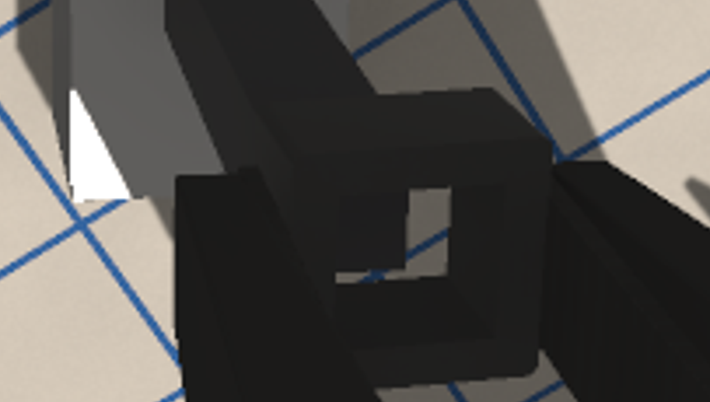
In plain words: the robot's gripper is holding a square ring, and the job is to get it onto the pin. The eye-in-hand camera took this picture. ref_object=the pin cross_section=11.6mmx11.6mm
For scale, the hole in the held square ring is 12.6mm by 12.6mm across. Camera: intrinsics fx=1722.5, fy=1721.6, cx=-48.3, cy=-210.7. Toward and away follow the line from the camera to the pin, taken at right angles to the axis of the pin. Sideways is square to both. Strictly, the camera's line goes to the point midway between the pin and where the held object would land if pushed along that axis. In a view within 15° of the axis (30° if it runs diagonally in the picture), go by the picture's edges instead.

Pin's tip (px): (339, 209)
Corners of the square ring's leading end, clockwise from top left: (254, 101), (498, 84), (485, 310), (249, 330)
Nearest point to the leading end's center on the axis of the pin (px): (359, 246)
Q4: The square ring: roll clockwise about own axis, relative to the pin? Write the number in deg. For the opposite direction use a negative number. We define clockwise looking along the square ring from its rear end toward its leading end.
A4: 0
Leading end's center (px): (373, 208)
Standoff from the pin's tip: 6.1 mm
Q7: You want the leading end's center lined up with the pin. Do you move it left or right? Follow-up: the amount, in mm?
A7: Left, 2.4 mm
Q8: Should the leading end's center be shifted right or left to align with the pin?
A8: Left
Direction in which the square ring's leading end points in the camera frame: [-0.12, -0.23, 0.97]
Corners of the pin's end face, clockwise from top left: (272, 148), (411, 143), (405, 270), (268, 275)
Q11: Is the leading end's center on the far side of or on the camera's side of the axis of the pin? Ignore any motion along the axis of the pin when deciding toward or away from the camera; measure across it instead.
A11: Camera's side
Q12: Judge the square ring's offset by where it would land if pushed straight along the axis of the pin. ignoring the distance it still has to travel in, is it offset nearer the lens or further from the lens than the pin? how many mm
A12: nearer the lens, 2.4 mm
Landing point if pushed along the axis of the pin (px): (352, 173)
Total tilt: 5 deg
